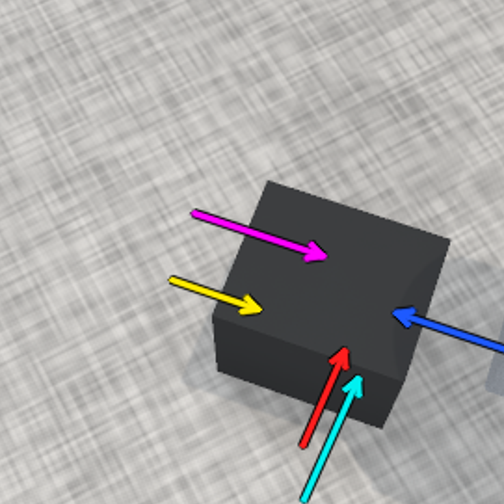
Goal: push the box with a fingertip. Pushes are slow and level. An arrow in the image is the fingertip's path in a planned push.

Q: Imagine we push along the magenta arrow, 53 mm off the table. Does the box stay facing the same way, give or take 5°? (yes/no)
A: no
